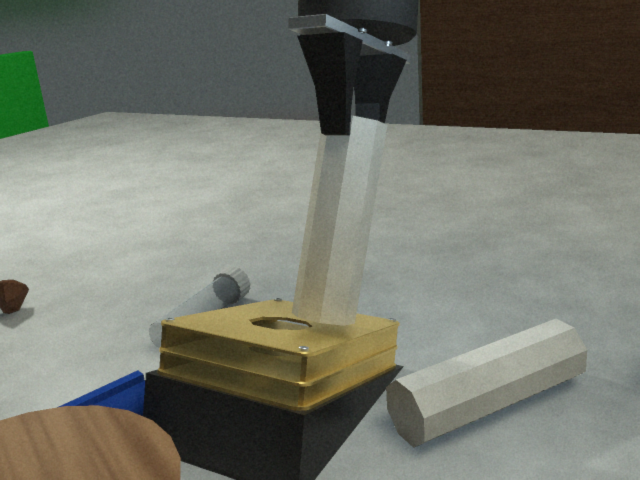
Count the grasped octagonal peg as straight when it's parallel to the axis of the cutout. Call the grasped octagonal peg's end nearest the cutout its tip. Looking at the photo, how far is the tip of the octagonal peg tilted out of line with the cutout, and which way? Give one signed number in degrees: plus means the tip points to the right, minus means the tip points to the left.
-4°
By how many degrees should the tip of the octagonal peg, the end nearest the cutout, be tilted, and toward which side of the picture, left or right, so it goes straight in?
4° to the right
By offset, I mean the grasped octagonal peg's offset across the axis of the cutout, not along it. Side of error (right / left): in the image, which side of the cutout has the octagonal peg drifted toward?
Right
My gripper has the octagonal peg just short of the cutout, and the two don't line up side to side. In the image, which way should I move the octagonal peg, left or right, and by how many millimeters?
Left, 23.5 mm
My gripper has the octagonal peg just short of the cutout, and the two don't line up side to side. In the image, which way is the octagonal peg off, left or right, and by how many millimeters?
Right, 23.5 mm
